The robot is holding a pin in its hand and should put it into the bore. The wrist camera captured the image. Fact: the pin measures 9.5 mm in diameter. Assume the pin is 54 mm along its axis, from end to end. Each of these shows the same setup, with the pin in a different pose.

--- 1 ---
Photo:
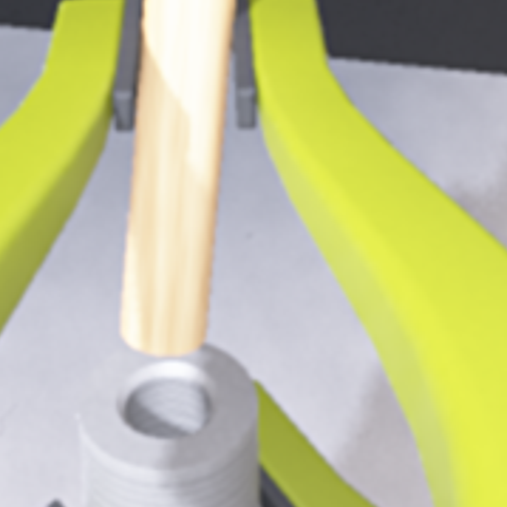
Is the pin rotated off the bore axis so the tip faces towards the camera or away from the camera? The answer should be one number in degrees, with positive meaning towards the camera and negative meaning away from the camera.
5
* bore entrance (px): [167, 399]
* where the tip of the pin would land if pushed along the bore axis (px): [167, 412]

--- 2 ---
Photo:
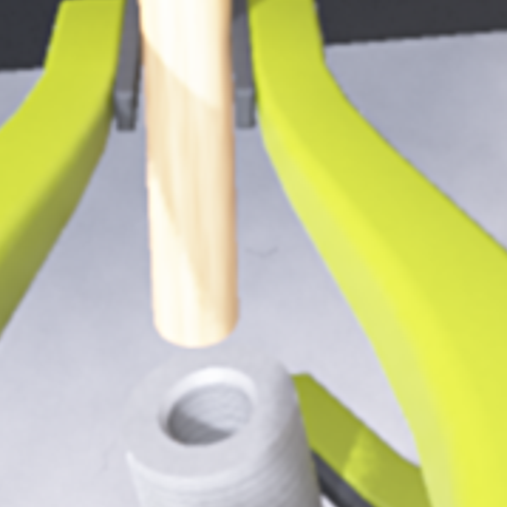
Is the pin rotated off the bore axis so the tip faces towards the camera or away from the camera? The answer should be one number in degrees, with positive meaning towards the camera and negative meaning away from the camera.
-3
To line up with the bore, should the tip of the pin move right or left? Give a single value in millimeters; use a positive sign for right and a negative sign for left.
-1
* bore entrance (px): [207, 406]
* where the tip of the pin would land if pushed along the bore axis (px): [219, 399]

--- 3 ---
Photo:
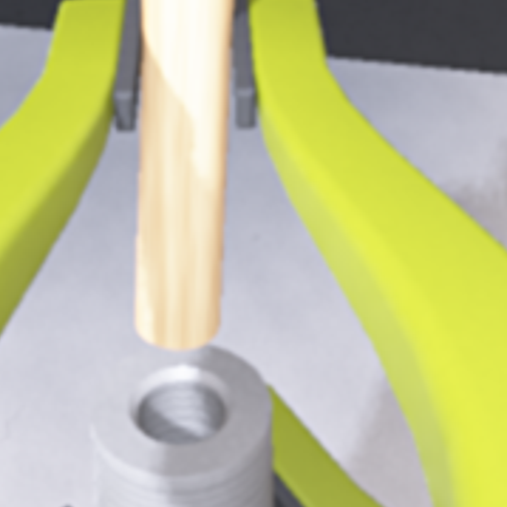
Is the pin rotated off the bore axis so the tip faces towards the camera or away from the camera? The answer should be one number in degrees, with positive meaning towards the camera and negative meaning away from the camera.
2
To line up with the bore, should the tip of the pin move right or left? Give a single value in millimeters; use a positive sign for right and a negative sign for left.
0
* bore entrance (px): [180, 404]
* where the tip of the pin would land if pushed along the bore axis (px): [181, 392]

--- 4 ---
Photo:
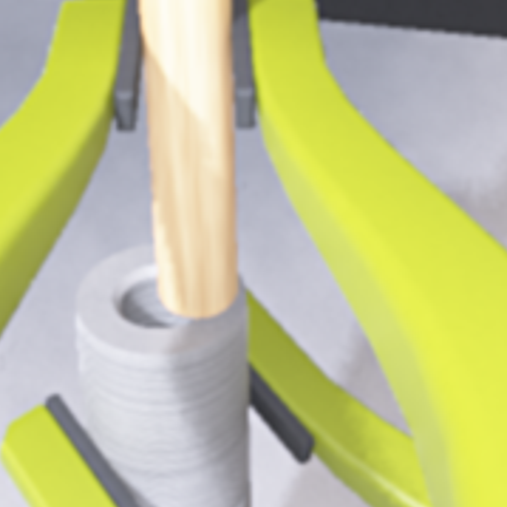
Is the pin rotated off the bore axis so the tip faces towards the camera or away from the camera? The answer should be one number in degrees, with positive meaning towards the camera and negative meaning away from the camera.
-11
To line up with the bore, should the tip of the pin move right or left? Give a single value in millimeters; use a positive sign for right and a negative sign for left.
-4
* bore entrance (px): [161, 295]
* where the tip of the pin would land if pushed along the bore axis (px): [198, 300]

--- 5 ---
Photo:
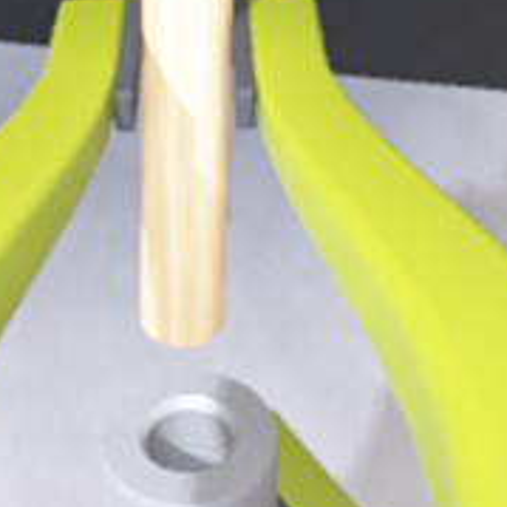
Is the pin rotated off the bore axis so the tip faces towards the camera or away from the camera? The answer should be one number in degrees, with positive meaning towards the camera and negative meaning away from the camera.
0
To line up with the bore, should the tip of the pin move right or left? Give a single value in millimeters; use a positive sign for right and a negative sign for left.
0
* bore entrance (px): [188, 433]
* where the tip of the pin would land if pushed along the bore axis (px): [187, 432]

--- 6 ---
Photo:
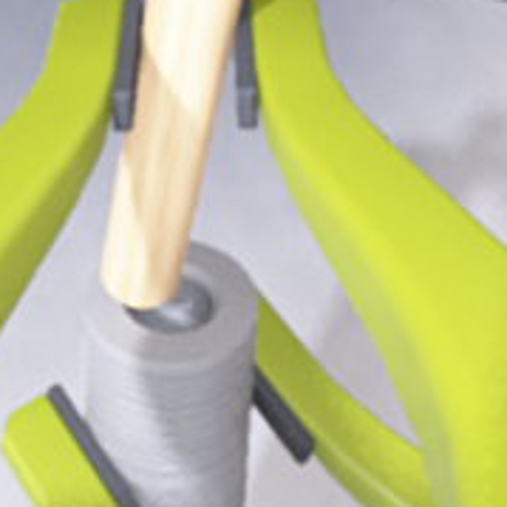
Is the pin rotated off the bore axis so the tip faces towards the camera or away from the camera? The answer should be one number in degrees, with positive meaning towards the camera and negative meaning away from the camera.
-9
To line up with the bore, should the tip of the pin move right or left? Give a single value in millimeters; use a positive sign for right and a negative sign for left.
4
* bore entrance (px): [171, 296]
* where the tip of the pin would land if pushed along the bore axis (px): [140, 280]
